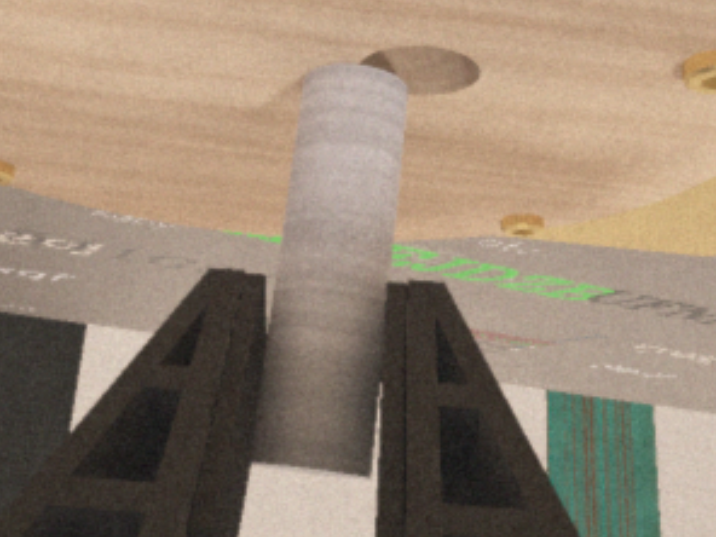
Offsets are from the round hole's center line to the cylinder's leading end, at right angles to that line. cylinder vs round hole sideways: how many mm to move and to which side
6.2 mm, right

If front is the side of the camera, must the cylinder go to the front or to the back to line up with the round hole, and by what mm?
To the front, 3.5 mm.

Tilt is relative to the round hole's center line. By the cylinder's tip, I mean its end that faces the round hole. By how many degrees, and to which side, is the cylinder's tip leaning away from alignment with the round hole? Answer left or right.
2.9 degrees, right

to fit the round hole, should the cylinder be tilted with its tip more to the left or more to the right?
left

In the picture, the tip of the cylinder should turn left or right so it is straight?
left
